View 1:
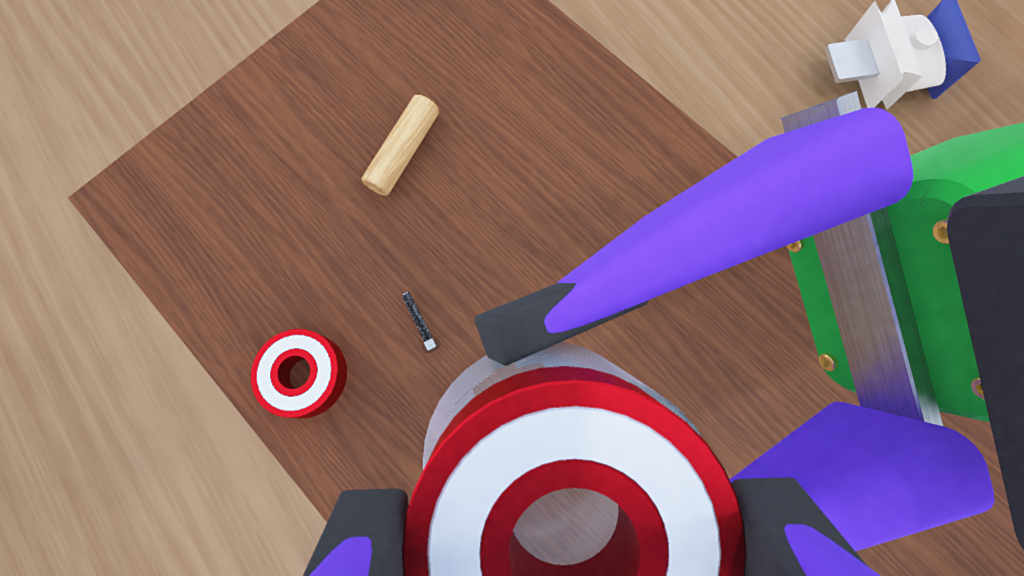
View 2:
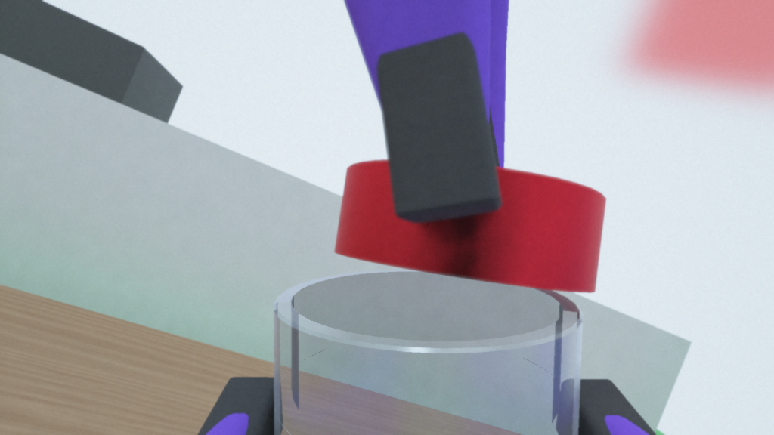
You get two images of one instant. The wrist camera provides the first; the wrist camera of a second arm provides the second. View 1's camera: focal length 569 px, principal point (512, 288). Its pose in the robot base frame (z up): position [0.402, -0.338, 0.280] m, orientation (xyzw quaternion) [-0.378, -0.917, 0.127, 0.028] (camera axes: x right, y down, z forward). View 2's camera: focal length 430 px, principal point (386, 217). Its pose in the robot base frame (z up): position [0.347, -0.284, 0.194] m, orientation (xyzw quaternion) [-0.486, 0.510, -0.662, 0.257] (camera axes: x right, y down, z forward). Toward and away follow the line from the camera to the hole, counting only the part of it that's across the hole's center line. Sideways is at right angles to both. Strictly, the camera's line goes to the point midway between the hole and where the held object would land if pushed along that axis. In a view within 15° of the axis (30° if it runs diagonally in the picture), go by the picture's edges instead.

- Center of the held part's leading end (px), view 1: (563, 510)
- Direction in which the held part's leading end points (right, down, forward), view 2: [-0.14, 0.99, -0.04]
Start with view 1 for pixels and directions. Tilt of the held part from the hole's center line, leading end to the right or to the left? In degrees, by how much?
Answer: Right, 5.0°
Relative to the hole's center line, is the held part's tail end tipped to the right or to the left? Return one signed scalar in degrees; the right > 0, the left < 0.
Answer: -5.0
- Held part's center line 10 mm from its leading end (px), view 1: (570, 539)
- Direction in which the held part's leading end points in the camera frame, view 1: [0.00, 0.01, 1.00]
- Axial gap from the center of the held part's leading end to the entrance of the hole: 4.3 mm
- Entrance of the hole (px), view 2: (423, 295)
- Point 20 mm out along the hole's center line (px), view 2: (425, 174)
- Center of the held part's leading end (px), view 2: (458, 268)
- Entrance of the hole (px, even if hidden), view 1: (579, 527)
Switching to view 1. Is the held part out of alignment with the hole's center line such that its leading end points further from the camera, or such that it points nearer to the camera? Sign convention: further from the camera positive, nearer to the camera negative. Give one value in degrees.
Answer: 8.4
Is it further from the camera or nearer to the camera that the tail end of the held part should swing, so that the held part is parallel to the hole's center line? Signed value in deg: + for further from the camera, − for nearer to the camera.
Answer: 8.4
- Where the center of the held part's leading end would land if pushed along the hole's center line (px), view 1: (557, 497)
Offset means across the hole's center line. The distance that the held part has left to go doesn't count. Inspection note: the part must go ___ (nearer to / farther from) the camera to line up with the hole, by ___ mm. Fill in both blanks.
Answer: Farther from, 6.1 mm
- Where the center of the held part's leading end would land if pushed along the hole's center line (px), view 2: (457, 293)
